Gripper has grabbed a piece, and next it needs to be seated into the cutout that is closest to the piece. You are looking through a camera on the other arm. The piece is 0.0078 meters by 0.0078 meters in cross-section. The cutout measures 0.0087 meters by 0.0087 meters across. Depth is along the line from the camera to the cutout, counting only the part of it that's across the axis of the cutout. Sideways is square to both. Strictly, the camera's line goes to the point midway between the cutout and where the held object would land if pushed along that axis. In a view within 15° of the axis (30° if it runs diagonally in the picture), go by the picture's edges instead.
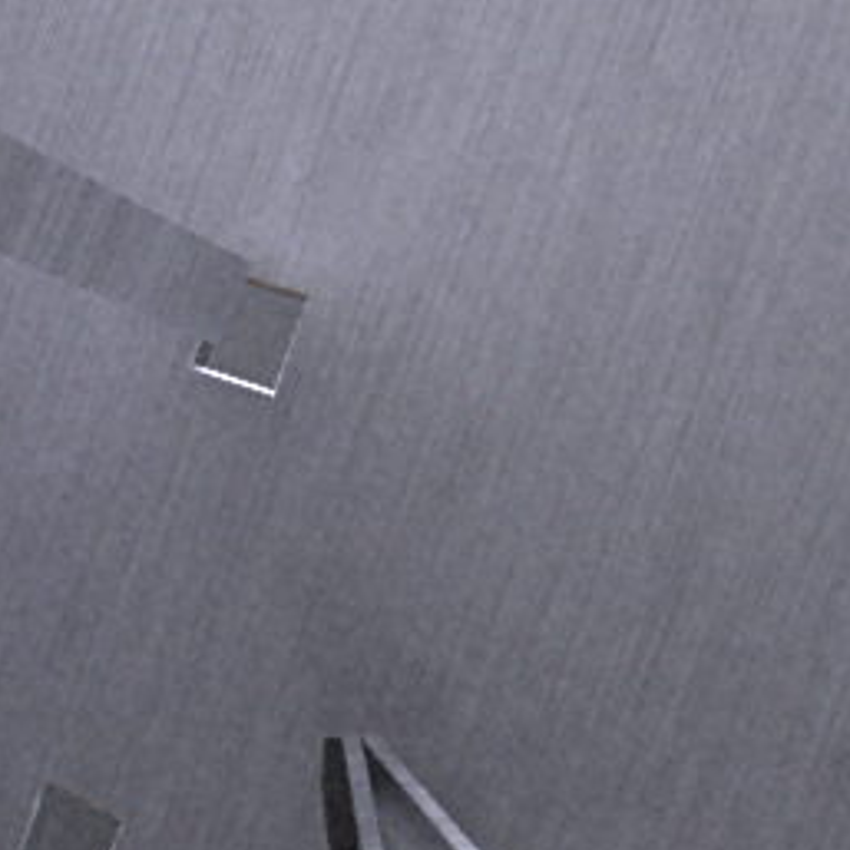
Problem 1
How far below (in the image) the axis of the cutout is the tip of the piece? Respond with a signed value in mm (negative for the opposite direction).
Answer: -1.4
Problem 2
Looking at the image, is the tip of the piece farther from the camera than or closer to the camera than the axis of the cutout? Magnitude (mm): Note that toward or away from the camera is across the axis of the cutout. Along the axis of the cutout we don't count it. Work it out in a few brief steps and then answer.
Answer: Tip at (200, 290), cutout at (247, 331)
Gap along the axis ≈ 4.3 mm
Pushed straight in, it lands at (221, 300)
Its miss has a component of 36.9 px farther from the camera
Scale that way ≈ 9.68 px/mm
Offset = 36.9 / 9.68 = 3.8 mm
Answer: 3.8 mm farther
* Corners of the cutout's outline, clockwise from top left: (223, 273), (304, 297), (272, 390), (191, 363)
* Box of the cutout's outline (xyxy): [191, 273, 304, 390]
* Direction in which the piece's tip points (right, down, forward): [0.50, 0.09, 0.86]
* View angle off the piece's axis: 32°
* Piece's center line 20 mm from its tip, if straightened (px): (89, 235)
